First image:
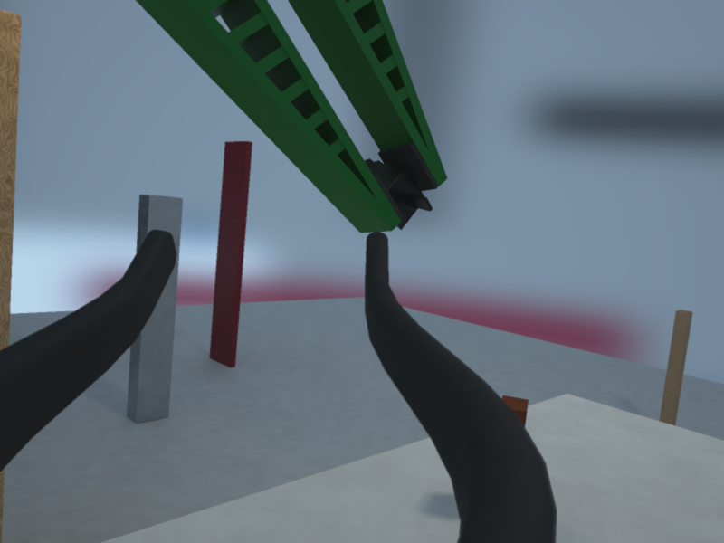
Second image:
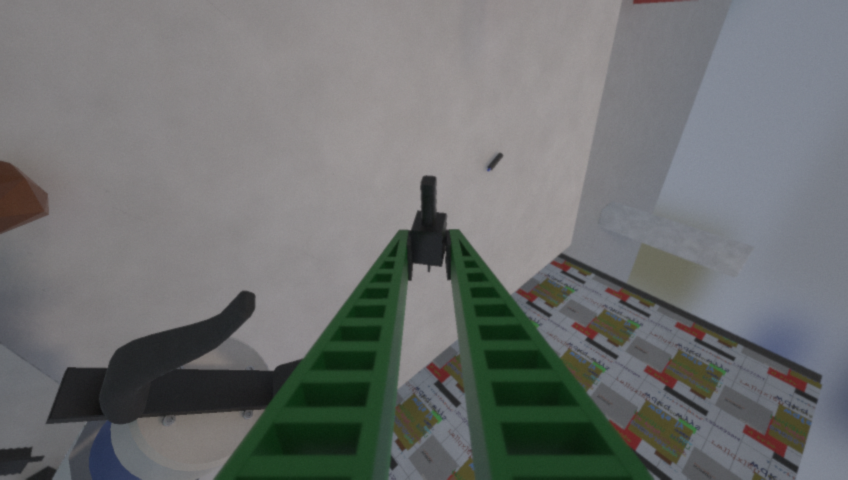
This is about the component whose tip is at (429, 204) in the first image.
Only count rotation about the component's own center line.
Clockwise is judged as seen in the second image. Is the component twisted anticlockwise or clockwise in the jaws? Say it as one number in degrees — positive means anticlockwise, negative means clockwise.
-10

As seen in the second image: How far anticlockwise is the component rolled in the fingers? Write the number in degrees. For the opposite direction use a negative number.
-10
